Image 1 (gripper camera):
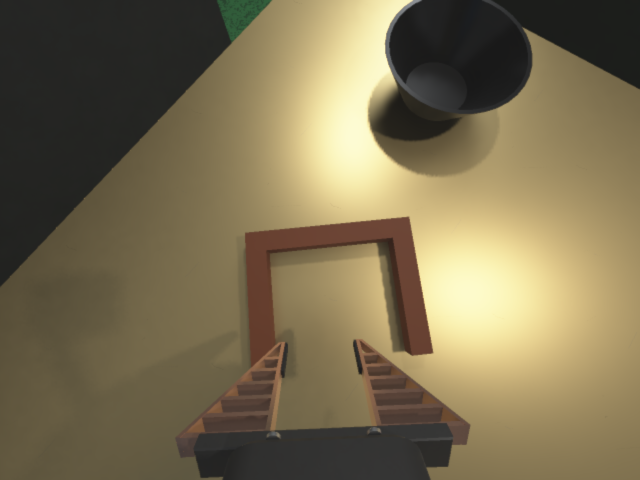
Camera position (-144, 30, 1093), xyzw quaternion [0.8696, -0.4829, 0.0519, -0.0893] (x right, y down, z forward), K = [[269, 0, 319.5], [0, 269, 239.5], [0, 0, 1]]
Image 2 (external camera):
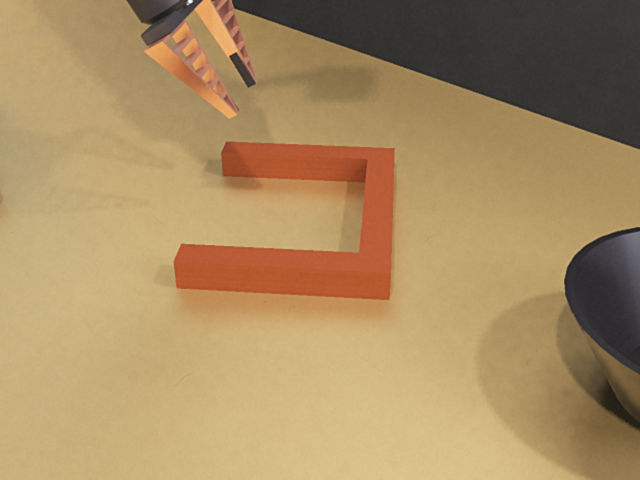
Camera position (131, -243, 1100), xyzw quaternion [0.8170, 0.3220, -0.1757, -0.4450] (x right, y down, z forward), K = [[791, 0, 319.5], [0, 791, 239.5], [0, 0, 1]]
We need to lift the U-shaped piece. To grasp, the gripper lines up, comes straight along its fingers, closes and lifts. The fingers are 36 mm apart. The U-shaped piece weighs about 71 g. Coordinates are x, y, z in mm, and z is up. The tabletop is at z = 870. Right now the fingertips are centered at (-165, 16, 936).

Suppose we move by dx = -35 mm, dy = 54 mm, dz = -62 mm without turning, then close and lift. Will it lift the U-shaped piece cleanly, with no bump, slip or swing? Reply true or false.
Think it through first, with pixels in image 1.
Open fingertips: (214, 333) and (260, 331)
Their height above the table: 4 mm
Way in: a finger hits the U-shaped piece at (261, 347).
Answer: false

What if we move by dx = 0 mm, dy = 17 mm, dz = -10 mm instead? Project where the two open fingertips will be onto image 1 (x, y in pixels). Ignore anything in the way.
(266, 326) and (326, 324)

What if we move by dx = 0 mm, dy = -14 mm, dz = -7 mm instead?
(310, 357) and (372, 354)

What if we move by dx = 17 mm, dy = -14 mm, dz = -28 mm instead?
(325, 327) and (379, 325)

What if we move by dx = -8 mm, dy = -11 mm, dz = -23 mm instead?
(300, 360) and (357, 357)
